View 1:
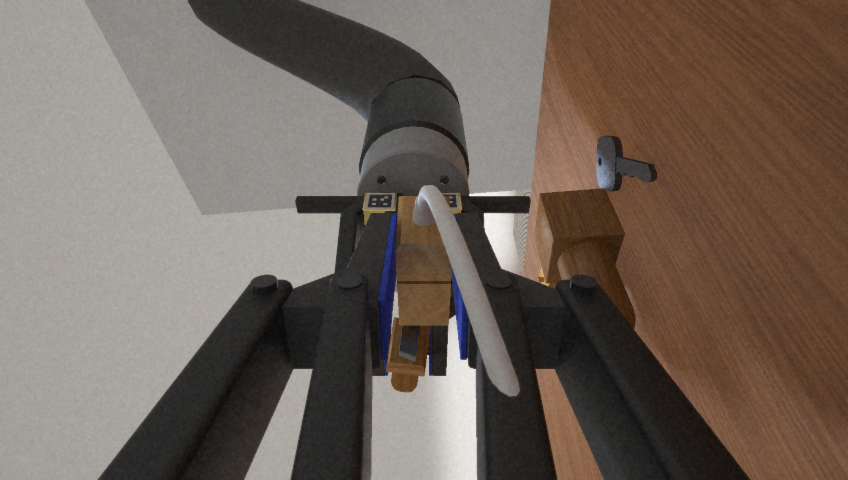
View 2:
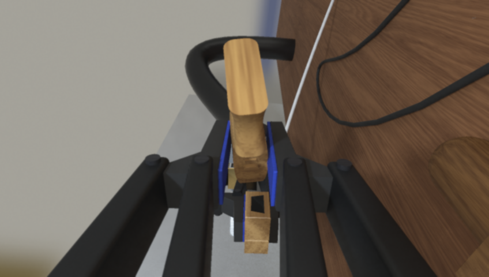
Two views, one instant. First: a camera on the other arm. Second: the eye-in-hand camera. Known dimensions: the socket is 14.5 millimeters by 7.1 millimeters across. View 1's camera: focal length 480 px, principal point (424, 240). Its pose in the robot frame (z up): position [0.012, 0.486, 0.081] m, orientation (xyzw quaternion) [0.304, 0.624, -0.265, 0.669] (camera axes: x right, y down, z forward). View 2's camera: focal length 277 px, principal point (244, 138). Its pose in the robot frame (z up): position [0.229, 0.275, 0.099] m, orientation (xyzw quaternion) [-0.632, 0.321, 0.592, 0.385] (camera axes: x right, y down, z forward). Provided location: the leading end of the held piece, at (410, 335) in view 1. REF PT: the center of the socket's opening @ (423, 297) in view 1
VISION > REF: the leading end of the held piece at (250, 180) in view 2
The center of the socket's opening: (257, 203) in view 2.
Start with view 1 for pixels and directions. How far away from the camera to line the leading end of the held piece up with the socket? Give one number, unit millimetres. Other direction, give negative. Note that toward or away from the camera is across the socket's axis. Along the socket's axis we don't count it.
4.2

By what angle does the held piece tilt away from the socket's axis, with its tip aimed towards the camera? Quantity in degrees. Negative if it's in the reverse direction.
29

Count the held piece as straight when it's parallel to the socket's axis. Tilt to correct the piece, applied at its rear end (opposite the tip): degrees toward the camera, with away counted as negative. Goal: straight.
29°

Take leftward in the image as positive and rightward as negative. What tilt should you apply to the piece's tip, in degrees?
2°

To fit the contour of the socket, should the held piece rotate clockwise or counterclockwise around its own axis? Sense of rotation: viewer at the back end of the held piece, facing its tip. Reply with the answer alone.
Clockwise

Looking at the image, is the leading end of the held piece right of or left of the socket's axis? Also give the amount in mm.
Left, 4.3 mm

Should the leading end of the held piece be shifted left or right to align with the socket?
Right
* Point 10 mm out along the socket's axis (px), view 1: (423, 318)
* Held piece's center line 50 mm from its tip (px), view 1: (408, 351)
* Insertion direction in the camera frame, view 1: [0.00, -0.74, -0.67]
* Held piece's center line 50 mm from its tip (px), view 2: (247, 133)
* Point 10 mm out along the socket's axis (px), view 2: (258, 190)
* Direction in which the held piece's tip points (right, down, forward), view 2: [0.04, 0.52, 0.86]
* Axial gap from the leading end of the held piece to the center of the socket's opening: 12.7 mm
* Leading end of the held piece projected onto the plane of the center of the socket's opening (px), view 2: (250, 198)
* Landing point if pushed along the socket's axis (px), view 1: (409, 308)
